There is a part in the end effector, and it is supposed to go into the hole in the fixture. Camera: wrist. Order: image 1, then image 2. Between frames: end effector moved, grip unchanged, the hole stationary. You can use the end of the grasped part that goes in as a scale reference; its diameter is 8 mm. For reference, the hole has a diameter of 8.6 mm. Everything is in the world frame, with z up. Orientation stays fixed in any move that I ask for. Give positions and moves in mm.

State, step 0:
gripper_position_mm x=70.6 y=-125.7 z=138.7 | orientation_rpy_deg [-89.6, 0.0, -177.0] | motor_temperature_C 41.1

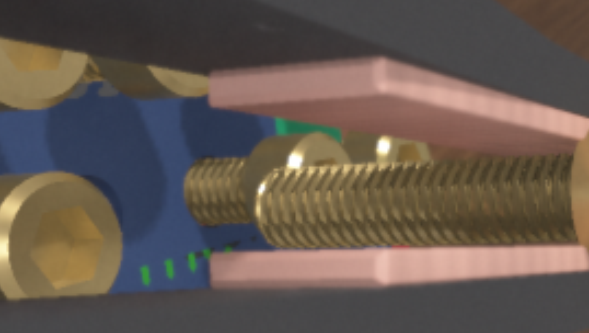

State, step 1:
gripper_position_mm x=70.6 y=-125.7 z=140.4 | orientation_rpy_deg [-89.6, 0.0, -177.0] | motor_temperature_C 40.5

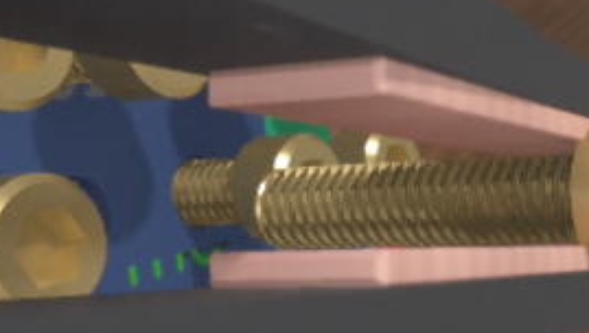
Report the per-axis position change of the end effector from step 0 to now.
x=0.0 y=0.0 z=1.7
